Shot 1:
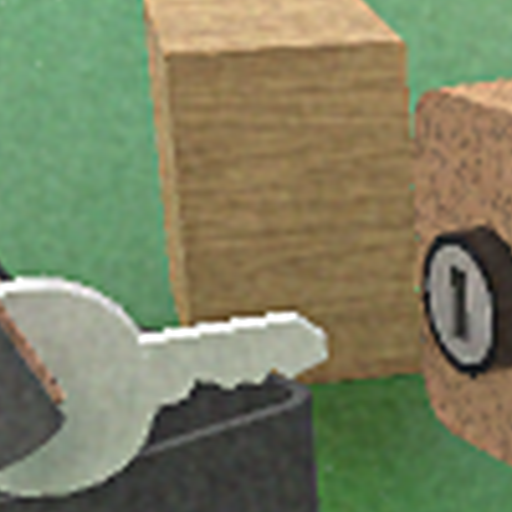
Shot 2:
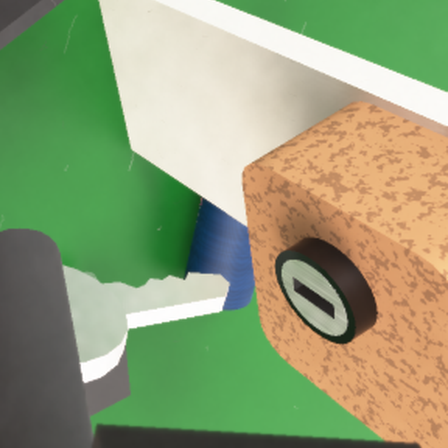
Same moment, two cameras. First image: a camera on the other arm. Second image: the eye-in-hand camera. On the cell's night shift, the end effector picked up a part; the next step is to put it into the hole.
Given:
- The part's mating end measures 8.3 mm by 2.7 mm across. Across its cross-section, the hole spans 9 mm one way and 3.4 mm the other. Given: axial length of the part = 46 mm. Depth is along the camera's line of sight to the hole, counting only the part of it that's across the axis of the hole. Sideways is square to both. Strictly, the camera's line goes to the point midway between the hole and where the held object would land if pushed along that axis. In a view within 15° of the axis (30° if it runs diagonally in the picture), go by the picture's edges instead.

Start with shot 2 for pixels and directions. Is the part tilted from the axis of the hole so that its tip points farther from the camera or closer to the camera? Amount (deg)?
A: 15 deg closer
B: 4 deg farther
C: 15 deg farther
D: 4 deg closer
C
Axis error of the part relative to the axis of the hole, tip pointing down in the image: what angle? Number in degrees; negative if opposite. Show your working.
Tip at [223, 286]
20 mm back along its center line: [113, 305]
If it were straight, that would be at [120, 350]
The difference has a component of 40.1 px up in the image
At about 6.69 px/mm, that's 40.1 / 6.69 = 6.0 mm
Its rear end leans asin(6.0 / 20) = 17° that way, so its tip points down in the image
Answer: 17
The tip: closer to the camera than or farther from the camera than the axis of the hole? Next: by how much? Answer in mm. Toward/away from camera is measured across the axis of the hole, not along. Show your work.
Shot 2: tip at [223, 286], hole at [313, 297]
Shot 1: tip at [324, 344], hole at [459, 305]
Let g be the gap along the axis, d the offset away from shot 2's camera, and s the offset downward in shot 2
s ≈ -9.1 mm
In shot 2 it looks 10.0 mm out along the axis: 0.89 g + 0.45 d + 0.01 s = 10.0
In shot 1 it looks 1.2 mm across the axis (down is positive): 0.85 d - 0.53 s = 1.2
Solving: g = 13.5 mm, d = -4.3 mm
Answer: closer, 4.3 mm
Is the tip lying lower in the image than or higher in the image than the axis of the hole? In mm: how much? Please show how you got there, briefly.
Tip at [223, 286], hole at [313, 297]
Gap along the axis ≈ 13.5 mm
Pushed straight in, it lands at [289, 244]
Its miss has a component of 57.9 px up in the image
Scale that way ≈ 6.38 px/mm
Offset = 57.9 / 6.38 = 9.1 mm
Answer: higher, 9.1 mm
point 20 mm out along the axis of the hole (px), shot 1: [308, 337]
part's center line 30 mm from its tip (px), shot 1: [66, 384]
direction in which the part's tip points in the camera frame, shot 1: [0.96, -0.17, 0.21]
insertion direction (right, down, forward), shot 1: [0.79, -0.23, 0.57]
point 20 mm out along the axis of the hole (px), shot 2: [216, 360]
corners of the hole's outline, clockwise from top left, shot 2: [292, 276], [334, 304], [335, 319], [294, 290]
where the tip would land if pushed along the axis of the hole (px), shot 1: [423, 323]
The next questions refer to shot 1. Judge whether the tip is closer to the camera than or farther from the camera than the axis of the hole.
farther
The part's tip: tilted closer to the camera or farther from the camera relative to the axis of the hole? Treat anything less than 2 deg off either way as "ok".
closer
